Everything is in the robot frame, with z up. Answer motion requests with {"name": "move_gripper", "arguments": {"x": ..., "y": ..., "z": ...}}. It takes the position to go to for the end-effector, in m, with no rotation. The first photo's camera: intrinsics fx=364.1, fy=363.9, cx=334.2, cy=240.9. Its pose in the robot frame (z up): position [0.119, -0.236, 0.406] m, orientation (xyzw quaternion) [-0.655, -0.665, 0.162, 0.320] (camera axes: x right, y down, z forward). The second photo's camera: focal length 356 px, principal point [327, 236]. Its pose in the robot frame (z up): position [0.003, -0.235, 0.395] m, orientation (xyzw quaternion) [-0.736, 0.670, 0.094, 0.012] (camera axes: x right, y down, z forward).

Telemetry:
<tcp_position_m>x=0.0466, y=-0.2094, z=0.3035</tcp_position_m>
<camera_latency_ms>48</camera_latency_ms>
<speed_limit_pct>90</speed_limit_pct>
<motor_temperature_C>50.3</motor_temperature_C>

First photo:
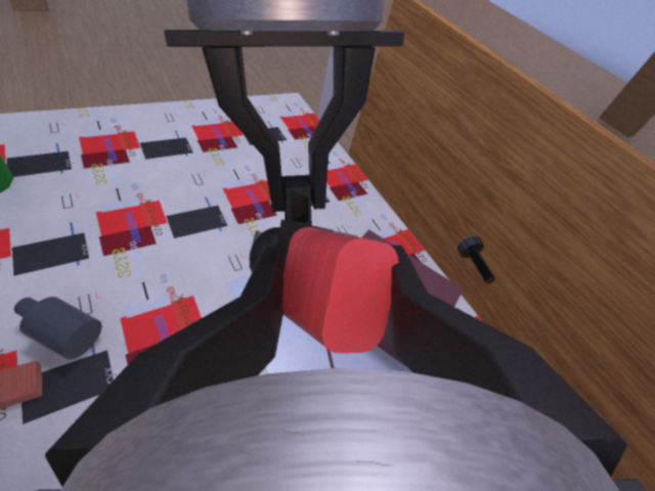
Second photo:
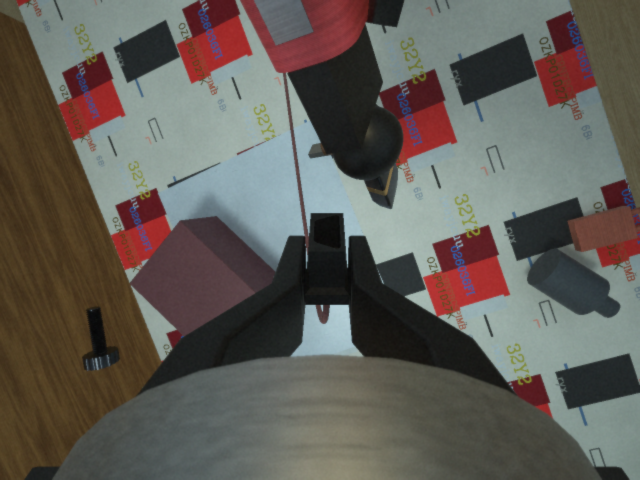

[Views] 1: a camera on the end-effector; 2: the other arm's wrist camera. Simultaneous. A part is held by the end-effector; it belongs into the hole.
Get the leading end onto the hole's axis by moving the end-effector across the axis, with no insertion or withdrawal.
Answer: {"name": "move_gripper", "arguments": {"x": 0.0362, "y": -0.1903, "z": 0.3225}}
